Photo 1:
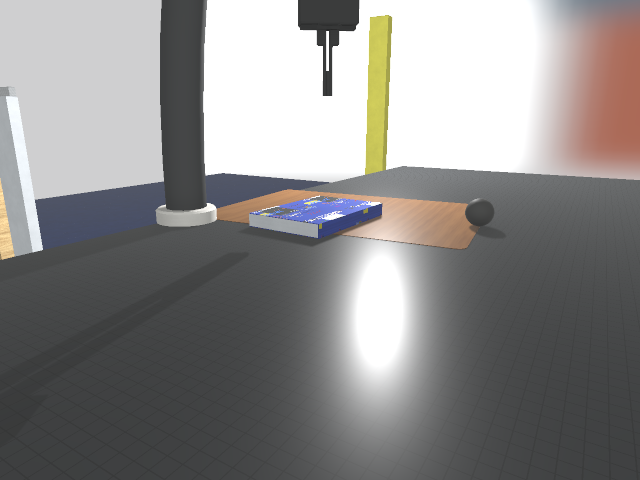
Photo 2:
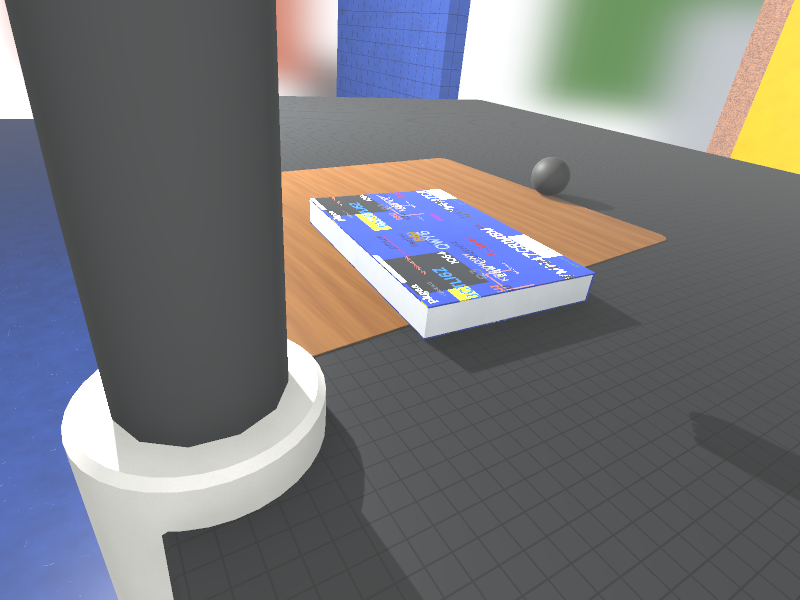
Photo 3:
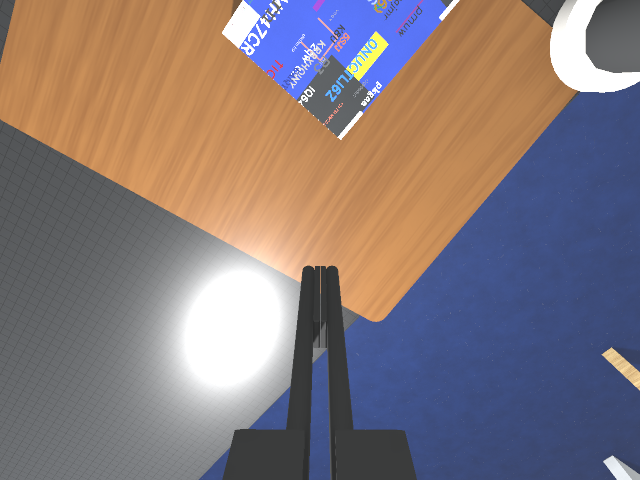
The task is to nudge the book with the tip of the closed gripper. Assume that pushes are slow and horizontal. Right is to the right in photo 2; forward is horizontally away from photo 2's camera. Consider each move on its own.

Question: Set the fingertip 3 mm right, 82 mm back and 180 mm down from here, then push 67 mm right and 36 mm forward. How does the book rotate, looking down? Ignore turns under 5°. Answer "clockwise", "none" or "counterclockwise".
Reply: clockwise

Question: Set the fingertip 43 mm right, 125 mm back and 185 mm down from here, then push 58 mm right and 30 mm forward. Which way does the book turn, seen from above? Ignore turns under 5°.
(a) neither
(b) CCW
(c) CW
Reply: a

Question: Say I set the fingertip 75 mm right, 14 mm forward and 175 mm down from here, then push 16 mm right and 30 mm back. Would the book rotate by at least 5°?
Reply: No.

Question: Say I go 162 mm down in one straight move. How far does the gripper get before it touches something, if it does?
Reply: All the way

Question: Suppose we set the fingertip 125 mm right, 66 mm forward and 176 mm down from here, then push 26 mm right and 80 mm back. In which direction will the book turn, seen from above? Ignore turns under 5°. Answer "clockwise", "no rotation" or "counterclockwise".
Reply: clockwise
